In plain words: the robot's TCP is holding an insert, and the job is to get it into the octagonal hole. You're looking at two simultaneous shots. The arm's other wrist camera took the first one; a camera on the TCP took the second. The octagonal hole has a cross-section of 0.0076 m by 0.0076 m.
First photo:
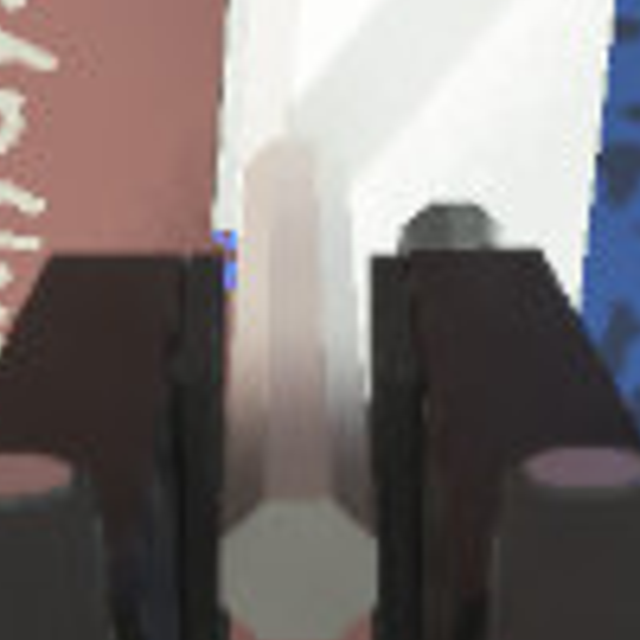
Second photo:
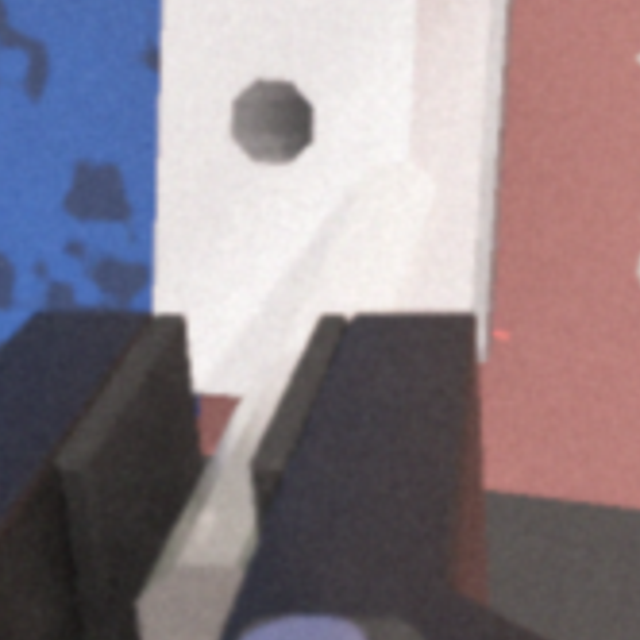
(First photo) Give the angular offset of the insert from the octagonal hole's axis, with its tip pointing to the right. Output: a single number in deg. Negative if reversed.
1
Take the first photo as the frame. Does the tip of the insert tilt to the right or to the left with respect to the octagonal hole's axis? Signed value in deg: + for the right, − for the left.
1
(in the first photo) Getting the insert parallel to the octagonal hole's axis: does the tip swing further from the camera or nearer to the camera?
nearer
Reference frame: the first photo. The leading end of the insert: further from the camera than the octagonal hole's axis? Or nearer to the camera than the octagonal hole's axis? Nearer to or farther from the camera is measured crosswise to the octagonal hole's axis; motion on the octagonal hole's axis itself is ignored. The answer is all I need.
nearer
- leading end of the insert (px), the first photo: (294, 187)
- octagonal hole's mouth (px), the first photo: (449, 247)
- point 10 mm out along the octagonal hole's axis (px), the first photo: (466, 314)
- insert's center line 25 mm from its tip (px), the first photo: (295, 283)
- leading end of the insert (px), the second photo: (395, 201)
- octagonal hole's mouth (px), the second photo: (271, 122)
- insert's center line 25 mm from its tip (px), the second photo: (353, 299)
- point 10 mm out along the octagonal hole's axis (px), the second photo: (240, 124)
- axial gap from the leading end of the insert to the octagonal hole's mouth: 2.3 mm
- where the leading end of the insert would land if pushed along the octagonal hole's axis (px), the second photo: (400, 200)
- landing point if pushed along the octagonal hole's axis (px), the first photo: (292, 172)
